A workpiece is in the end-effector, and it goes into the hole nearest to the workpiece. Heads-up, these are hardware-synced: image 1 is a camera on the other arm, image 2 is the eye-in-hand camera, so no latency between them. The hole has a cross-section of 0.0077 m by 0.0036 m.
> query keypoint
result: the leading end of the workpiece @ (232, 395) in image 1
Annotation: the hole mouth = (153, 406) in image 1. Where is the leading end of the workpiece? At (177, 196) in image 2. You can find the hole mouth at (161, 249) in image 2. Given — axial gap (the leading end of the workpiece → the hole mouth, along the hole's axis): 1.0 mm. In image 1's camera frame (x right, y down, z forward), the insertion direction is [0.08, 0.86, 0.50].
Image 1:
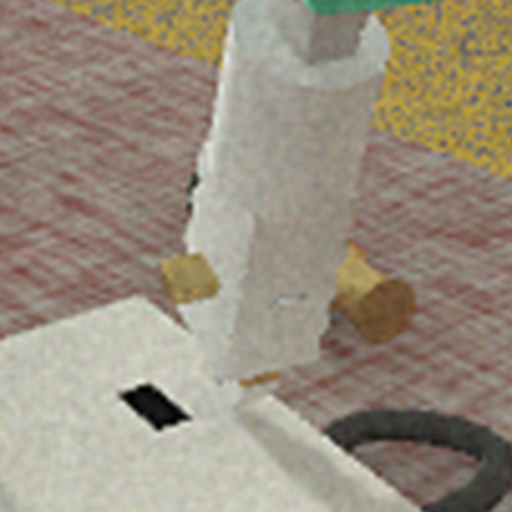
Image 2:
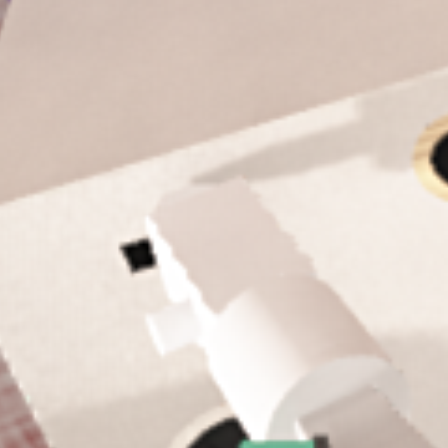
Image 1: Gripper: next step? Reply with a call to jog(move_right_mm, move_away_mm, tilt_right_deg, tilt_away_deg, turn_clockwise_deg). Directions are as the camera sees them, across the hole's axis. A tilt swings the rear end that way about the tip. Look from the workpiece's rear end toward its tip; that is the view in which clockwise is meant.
jog(-7.0, 0.7, -9, 19, -6)
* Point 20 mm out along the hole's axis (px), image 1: (135, 198)
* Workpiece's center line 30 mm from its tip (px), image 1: (288, 133)
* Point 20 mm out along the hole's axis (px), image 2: (148, 385)
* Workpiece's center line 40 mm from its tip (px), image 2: (344, 430)
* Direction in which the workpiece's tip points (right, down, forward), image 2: [-0.35, -0.25, 0.90]
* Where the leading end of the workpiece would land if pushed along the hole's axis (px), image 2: (178, 190)
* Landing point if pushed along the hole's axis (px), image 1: (232, 404)
